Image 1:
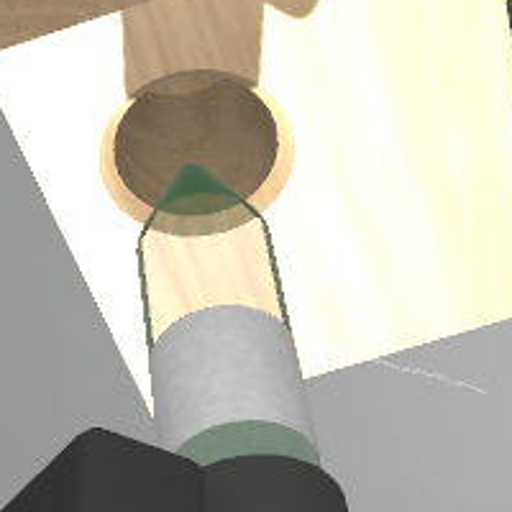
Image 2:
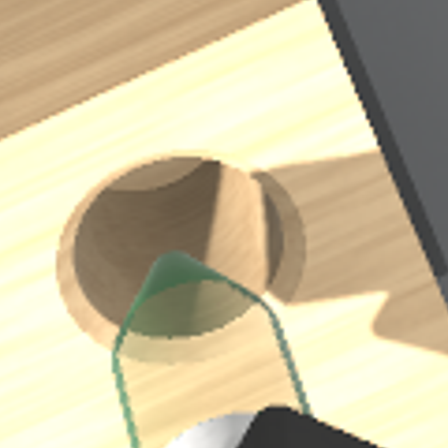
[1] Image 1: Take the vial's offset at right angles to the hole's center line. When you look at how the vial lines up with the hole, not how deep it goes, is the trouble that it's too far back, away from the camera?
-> Yes

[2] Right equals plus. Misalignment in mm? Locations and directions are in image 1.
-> -0.7 mm

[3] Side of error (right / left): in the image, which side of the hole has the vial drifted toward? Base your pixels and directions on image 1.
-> Left
